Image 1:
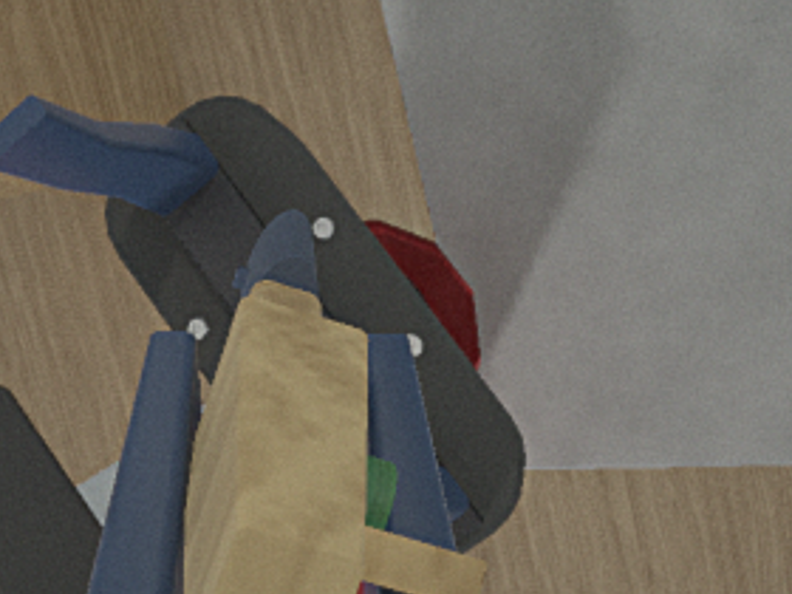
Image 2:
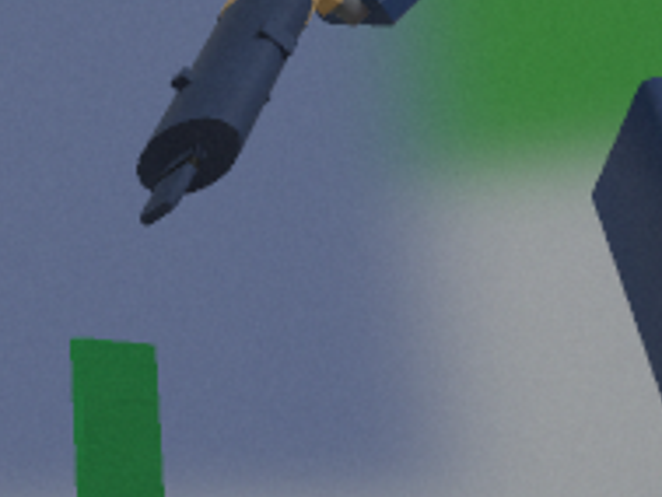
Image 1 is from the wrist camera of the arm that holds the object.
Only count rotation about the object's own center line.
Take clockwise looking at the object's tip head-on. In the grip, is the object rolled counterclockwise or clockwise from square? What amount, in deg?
17.7 degrees counterclockwise
